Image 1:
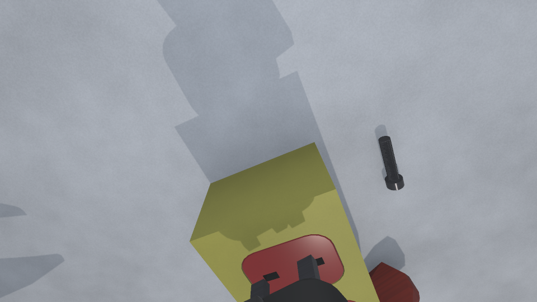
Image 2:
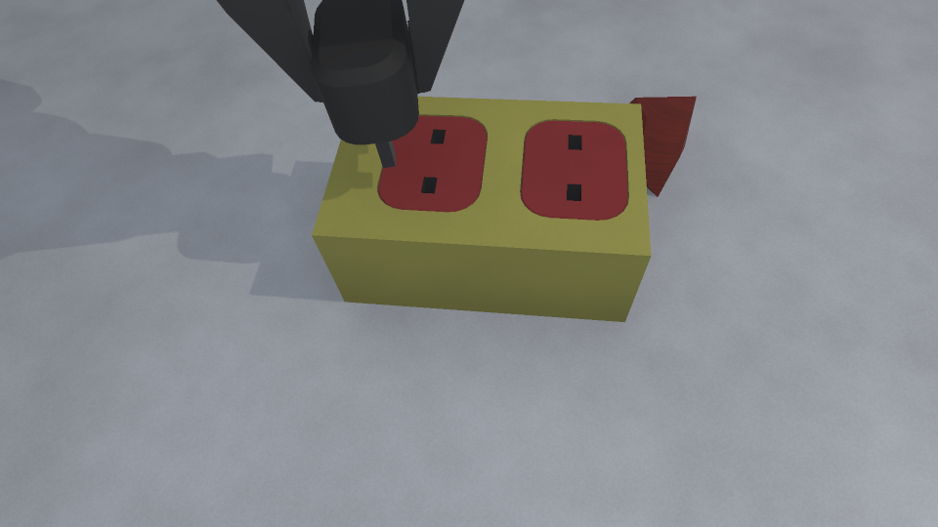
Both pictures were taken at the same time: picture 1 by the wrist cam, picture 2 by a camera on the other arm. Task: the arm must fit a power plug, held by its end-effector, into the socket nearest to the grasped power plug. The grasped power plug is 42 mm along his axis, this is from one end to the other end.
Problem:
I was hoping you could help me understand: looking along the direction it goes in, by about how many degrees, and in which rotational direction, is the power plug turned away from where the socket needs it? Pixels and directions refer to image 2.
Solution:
12° counterclockwise
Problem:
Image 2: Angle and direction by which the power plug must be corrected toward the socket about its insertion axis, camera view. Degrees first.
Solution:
12° clockwise
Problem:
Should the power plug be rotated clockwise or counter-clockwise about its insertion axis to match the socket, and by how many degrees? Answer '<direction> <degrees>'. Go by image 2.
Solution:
clockwise 12
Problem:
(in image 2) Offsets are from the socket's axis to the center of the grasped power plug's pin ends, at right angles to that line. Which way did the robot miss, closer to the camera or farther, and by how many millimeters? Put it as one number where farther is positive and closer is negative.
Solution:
+3.9 mm
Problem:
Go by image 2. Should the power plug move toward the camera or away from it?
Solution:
toward
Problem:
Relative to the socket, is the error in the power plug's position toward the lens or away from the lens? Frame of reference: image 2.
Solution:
Away from the lens
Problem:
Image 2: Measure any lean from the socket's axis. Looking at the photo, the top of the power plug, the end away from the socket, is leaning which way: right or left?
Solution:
left
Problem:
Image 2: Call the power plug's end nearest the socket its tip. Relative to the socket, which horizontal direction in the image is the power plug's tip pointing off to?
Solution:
Right
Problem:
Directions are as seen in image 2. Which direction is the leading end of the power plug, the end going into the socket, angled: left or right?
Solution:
right
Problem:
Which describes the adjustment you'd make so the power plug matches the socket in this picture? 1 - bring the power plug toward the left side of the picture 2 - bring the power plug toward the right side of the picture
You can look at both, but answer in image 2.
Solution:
2
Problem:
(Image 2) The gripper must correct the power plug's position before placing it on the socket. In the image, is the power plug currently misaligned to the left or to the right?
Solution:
To the left
